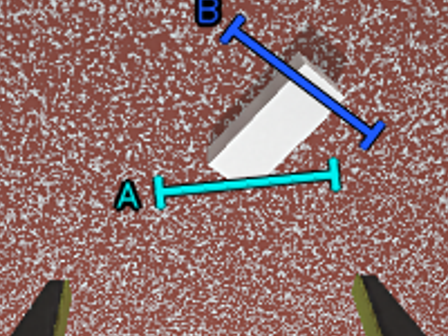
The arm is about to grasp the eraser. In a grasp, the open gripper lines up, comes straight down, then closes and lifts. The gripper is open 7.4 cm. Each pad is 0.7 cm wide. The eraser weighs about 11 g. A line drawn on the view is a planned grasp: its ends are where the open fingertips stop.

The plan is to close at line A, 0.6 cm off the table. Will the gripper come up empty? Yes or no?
Yes
